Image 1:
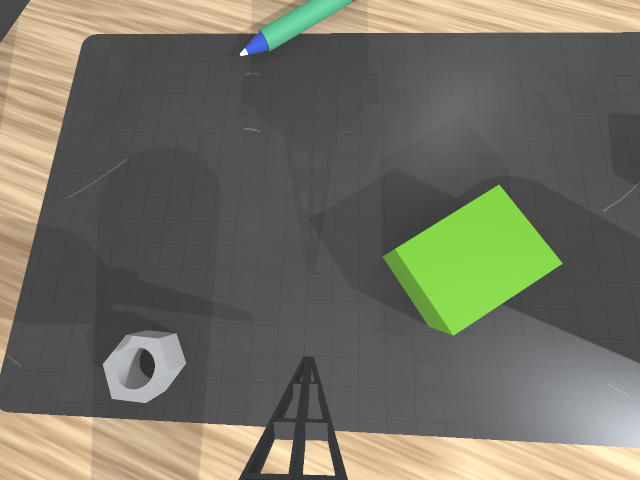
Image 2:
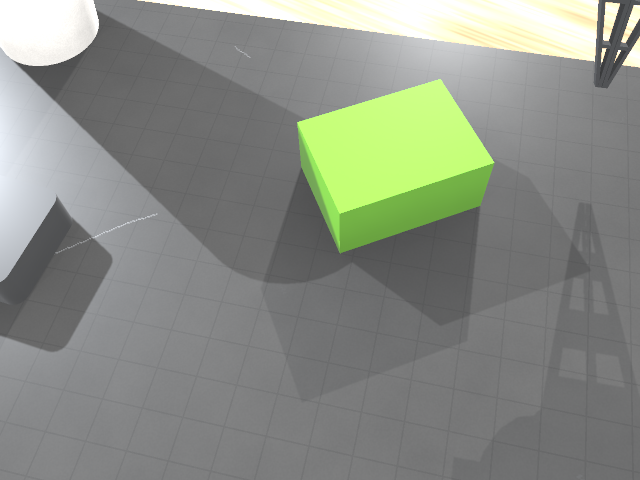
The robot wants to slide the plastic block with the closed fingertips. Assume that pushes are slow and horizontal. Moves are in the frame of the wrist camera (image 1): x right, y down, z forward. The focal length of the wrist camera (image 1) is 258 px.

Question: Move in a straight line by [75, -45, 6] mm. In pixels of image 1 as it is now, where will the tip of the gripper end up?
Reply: [452, 267]

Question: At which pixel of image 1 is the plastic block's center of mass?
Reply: [462, 259]

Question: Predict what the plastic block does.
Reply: It slides along with almost no turn.

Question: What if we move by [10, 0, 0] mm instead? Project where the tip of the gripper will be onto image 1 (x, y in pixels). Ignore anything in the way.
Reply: [328, 360]

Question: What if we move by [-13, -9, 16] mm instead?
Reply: [286, 330]

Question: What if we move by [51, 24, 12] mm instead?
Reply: [402, 394]
